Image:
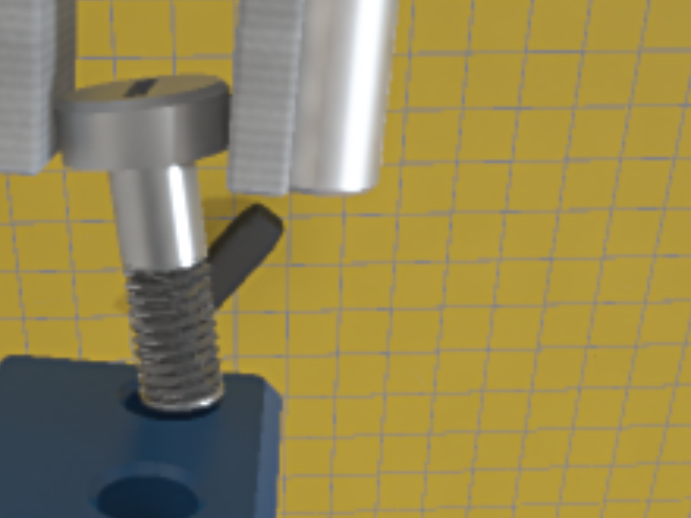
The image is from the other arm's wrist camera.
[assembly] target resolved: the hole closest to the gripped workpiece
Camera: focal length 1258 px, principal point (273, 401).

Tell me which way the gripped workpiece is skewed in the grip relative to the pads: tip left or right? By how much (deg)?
Right, 10°

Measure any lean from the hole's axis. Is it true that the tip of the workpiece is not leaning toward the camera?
No

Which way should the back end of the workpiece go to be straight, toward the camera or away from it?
Toward the camera, by 5°.

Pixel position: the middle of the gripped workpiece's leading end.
(183, 395)

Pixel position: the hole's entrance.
(169, 396)

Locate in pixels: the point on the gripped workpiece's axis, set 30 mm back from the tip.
(148, 138)

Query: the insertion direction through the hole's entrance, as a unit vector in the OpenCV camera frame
[-0.08, 0.89, 0.45]

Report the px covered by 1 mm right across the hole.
8.5

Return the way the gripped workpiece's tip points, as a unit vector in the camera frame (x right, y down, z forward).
[0.10, 0.92, 0.37]

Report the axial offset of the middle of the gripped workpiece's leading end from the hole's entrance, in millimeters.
1 mm

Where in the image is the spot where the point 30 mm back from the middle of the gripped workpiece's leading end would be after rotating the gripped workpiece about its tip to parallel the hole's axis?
(196, 143)

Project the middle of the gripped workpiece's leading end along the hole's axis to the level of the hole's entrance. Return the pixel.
(182, 403)

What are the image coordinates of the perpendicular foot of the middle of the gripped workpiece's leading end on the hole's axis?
(170, 388)

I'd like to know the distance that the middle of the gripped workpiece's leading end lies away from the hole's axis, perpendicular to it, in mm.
2 mm
